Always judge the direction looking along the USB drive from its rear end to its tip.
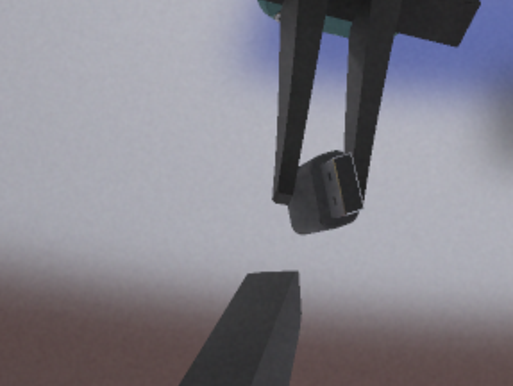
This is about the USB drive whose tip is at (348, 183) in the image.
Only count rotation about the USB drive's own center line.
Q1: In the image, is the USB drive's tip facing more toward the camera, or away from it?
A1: Toward
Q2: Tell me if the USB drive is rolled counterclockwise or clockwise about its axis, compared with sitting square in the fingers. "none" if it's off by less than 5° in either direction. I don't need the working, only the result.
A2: Clockwise
